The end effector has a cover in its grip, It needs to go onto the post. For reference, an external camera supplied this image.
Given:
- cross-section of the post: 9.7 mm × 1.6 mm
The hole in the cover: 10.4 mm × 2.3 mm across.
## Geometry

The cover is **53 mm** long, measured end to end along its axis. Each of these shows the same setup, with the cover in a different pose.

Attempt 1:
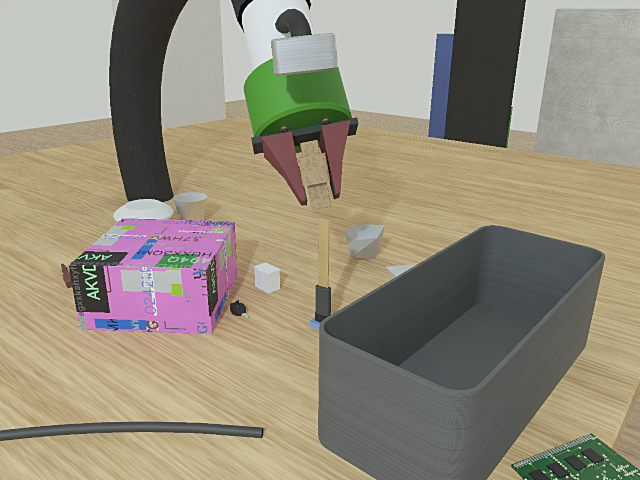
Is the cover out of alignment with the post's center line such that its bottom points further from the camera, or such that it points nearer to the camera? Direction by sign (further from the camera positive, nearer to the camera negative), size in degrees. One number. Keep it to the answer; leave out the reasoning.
-12
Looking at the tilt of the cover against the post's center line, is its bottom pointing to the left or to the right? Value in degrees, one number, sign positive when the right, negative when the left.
12
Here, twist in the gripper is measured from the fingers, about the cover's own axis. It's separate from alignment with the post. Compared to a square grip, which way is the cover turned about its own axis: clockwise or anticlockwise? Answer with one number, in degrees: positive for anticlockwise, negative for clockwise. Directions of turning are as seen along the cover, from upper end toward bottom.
-9
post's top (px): (324, 219)
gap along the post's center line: 8.9 mm

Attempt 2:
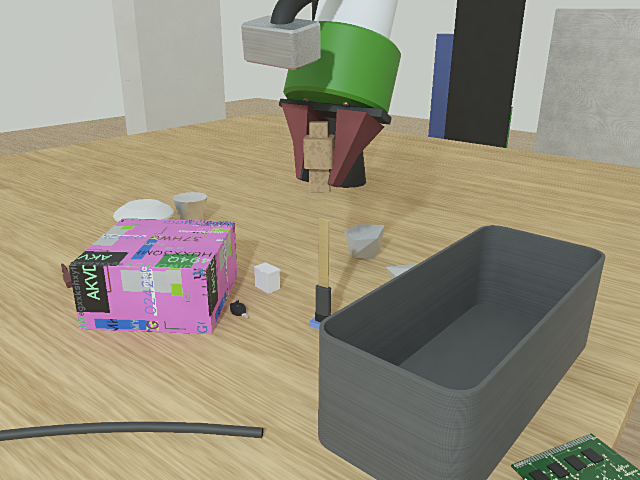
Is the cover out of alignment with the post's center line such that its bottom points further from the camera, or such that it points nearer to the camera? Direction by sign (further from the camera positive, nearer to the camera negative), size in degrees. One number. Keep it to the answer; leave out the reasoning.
-1
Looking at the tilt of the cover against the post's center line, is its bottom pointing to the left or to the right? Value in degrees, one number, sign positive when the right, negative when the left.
2
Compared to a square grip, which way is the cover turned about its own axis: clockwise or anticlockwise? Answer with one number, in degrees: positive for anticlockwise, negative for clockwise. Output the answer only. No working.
21
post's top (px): (324, 219)
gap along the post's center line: 25.1 mm

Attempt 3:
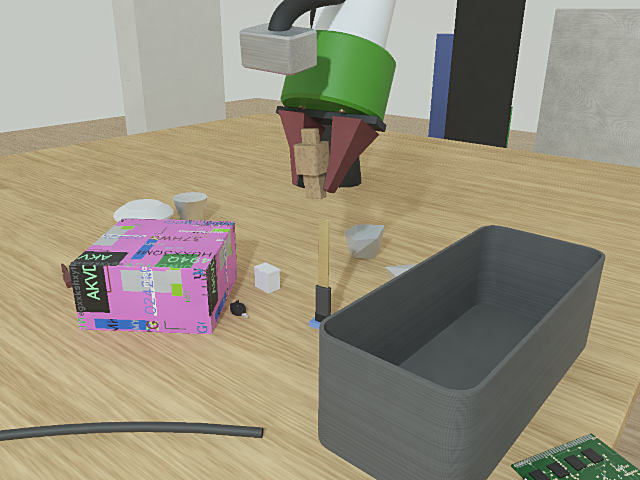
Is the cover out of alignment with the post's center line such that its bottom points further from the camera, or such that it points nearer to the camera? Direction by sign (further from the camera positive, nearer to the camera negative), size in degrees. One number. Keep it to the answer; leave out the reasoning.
-3
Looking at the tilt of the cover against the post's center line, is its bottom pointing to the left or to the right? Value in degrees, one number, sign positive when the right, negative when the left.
6
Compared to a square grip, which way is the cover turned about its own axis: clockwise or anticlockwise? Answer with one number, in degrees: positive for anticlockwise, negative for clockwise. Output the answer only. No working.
-9
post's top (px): (324, 219)
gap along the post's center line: 19.4 mm

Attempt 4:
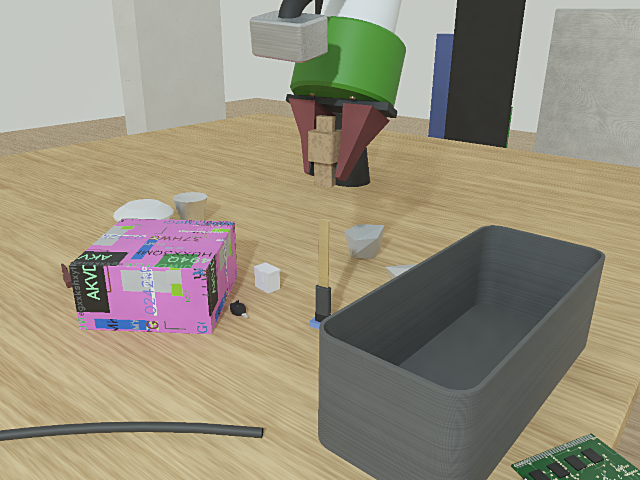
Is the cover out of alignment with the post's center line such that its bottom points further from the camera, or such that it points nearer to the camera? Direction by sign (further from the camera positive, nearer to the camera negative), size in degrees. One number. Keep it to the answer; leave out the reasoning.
0
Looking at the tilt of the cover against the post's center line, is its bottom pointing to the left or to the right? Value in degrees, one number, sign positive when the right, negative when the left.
0
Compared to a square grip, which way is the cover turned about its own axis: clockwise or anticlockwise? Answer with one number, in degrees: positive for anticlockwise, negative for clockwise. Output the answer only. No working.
0
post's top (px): (324, 219)
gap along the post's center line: 28.4 mm

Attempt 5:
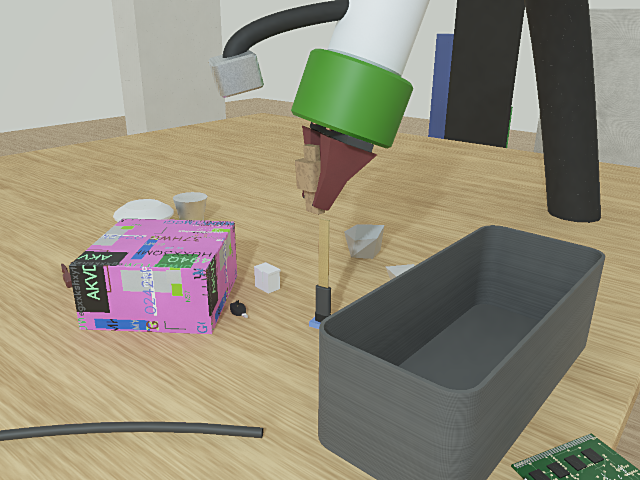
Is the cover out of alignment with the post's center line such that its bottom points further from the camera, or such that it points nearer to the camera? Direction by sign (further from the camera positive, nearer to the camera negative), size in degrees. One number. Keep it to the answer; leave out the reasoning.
-1
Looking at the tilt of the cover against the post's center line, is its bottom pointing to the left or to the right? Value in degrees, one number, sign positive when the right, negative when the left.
4
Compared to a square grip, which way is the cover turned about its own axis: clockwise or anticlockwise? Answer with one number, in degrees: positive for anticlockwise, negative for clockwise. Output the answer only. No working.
23
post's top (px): (324, 219)
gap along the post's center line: 6.4 mm

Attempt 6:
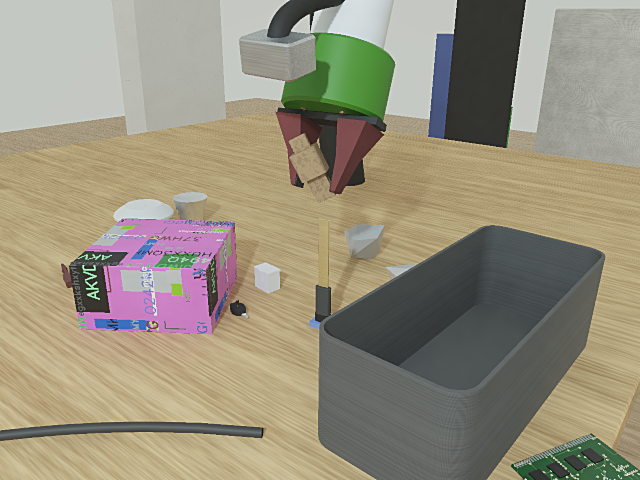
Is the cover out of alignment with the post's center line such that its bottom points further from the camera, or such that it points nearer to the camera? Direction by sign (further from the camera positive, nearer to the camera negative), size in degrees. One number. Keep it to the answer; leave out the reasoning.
-7
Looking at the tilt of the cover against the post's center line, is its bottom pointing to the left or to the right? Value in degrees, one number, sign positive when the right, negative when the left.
27
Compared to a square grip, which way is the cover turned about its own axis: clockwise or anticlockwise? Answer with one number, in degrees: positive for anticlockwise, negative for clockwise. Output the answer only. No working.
23
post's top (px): (324, 219)
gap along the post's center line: 18.0 mm

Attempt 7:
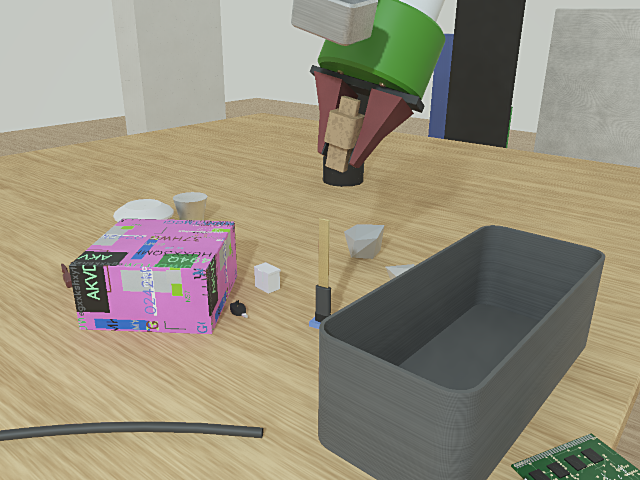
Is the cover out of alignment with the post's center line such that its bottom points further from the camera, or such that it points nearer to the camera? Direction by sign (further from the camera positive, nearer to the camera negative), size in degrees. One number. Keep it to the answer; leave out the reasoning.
5
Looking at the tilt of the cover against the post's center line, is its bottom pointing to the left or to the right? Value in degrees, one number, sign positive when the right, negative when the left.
-10
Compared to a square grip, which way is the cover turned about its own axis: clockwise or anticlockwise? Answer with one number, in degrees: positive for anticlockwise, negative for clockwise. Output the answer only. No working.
0
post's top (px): (324, 219)
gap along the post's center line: 44.7 mm

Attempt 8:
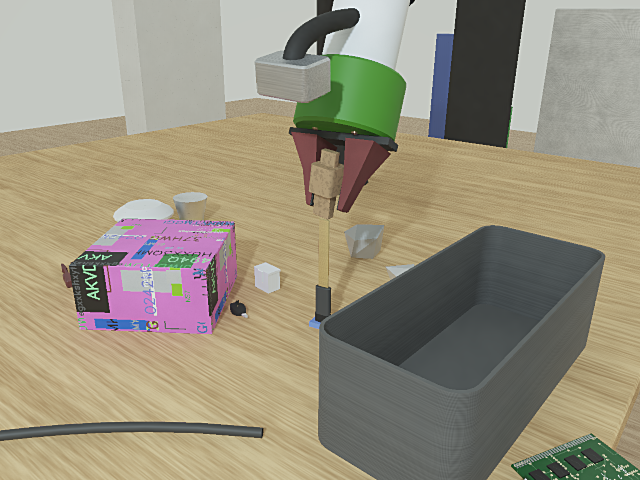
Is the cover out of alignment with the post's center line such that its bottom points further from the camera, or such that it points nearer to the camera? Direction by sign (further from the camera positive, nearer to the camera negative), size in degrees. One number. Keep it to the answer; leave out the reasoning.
3
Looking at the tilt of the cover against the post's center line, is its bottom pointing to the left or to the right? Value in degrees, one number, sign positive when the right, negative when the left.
-6
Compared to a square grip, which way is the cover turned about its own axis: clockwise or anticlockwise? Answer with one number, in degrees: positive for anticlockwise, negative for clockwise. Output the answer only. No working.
-7
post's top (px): (324, 219)
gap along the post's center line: 2.8 mm
